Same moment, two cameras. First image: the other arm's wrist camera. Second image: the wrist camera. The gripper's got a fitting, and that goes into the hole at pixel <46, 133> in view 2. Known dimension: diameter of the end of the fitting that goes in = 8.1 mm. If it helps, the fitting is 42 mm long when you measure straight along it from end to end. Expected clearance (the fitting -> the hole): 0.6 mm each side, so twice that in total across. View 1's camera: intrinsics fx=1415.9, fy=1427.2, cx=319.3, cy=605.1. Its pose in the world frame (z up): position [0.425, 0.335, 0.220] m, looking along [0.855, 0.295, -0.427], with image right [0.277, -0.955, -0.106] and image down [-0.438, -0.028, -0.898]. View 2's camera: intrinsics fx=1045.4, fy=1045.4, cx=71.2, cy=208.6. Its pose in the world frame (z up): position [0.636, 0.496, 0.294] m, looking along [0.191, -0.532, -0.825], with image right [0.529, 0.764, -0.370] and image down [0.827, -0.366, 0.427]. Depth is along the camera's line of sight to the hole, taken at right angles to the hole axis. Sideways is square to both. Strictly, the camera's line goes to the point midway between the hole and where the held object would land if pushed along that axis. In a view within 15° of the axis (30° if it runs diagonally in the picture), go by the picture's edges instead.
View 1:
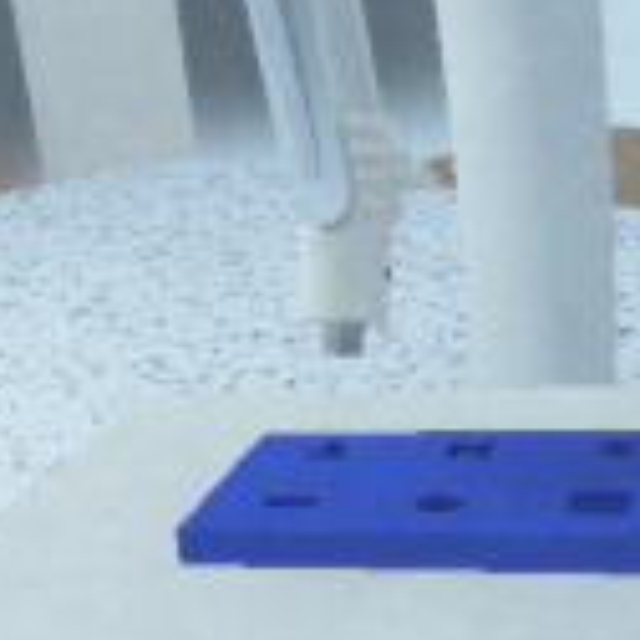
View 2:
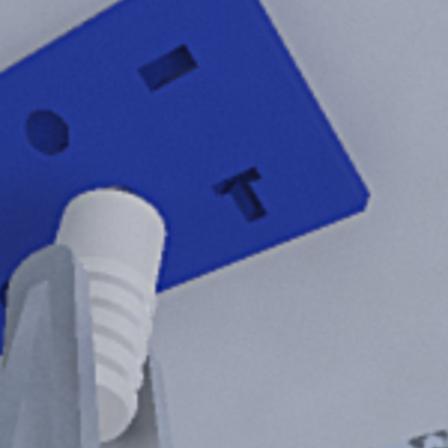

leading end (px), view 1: (342, 356)
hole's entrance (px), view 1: (440, 502)
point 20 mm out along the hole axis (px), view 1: (433, 396)
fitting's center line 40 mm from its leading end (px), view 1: (348, 133)
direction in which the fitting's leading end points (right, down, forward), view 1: [-0.03, 0.99, 0.13]
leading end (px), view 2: (119, 202)
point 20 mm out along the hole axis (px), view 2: (2, 175)
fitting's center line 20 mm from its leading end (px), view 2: (97, 292)
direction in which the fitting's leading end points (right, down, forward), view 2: [0.20, -0.69, 0.70]
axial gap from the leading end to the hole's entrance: 23.9 mm
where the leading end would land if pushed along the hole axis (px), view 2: (162, 147)
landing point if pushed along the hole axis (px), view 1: (354, 477)
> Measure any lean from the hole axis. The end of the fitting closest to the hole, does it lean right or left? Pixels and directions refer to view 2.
It leans left.
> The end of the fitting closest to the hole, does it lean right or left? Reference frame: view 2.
It leans left.
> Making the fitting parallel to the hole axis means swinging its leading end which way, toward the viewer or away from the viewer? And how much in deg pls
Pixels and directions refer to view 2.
away, 8°
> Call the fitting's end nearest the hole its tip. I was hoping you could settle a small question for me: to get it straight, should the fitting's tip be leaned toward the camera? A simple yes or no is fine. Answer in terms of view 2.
No
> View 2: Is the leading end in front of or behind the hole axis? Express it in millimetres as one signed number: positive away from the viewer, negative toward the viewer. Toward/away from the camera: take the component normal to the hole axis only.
-15.1
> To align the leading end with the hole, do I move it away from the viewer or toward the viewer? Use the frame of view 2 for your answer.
away
